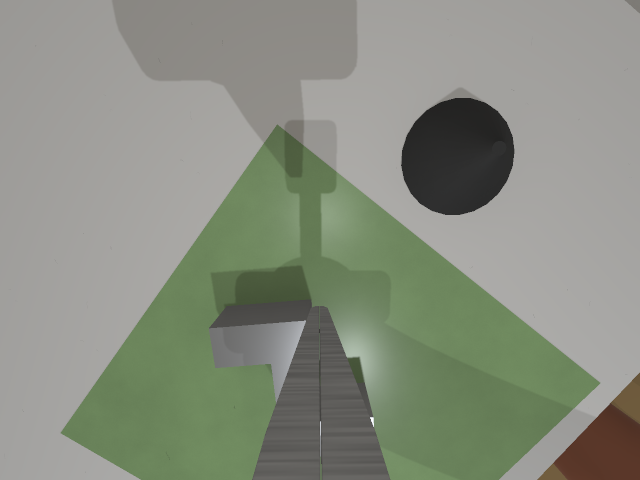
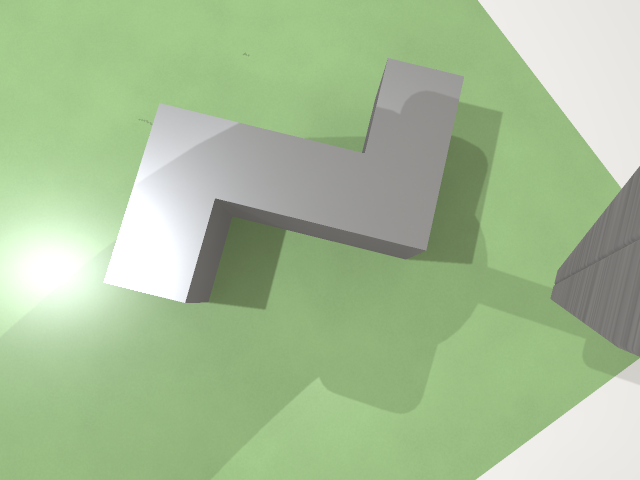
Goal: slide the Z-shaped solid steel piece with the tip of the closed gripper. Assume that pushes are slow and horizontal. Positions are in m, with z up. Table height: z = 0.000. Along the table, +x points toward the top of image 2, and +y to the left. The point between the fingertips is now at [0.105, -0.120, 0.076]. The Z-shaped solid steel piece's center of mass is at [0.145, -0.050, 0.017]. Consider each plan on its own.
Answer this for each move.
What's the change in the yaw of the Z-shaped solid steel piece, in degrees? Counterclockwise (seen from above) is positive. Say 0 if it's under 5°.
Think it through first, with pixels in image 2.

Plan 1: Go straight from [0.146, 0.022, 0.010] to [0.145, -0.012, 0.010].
Center of mass: [292, 187]
Path: [113, 189] to [198, 190]
The line of the push goes through the center of mass.
That leaves almost no lever to turn it.
Answer: 0

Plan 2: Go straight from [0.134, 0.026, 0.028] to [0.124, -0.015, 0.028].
Center of mass: [292, 187]
Path: [76, 208] to [192, 237]
Looking along the push, its line passes 0.029 m right of the center of mass.
Pushing on the right turns it counterclockwise.
Answer: 8

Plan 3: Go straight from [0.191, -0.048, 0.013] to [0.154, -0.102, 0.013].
Center of mass: [292, 187]
Path: [290, 79] to [424, 168]
Looking along the push, its line passes 0.037 m left of the center of mass.
Pushing on the left turns it clockwise.
Answer: -18

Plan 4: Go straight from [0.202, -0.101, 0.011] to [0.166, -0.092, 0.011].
Center of mass: [292, 187]
Path: [416, 58] to [397, 139]
Looking along the push, its line passes 0.036 m left of the center of mass.
Pushing on the left turns it clockwise.
Answer: -11

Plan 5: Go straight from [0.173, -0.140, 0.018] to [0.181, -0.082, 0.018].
Center of mass: [292, 187]
Path: [520, 117] to [374, 99]
Looking along the push, its line passes 0.040 m right of the center of mass.
Pushing on the right turns it counterclockwise.
Answer: 15

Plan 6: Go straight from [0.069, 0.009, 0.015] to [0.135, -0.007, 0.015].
Center of mass: [292, 187]
Path: [129, 391] to [181, 212]
Looking along the push, its line passes 0.039 m left of the center of mass.
Pushing on the left turns it clockwise.
Answer: -19

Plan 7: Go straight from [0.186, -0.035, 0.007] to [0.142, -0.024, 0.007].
Center of mass: [292, 187]
Path: [259, 97] to [230, 200]
Looking along the push, its line passes 0.024 m right of the center of mass.
Pushing on the right turns it counterclockwise.
Answer: 25

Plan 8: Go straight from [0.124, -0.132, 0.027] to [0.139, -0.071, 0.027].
Center of mass: [292, 187]
Path: [518, 236] to [350, 195]
The line of the push goes through the center of mass.
That leaves almost no lever to turn it.
Answer: 0
